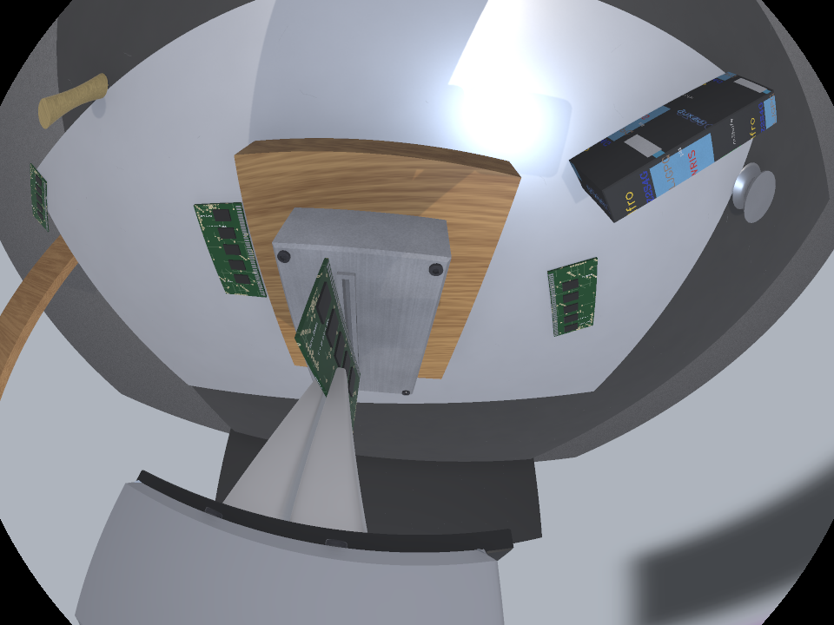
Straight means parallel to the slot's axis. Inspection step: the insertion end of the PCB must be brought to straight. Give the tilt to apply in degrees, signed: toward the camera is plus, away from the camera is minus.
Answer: 2.4°

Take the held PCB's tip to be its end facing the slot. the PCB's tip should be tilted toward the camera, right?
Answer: yes

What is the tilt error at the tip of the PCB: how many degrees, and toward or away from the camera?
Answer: 2.4° away from the camera

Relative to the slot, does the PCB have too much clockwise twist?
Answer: No.

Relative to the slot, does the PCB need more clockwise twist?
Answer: Yes.

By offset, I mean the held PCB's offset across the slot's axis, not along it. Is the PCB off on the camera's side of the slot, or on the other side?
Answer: the camera's side

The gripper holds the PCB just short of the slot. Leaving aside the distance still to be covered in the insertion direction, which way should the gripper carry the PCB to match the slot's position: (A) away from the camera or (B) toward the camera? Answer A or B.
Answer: A

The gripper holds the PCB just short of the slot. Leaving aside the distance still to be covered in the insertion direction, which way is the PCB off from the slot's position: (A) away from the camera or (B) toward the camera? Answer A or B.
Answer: B

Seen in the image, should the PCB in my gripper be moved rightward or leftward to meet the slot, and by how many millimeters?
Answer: Rightward, 3.0 mm
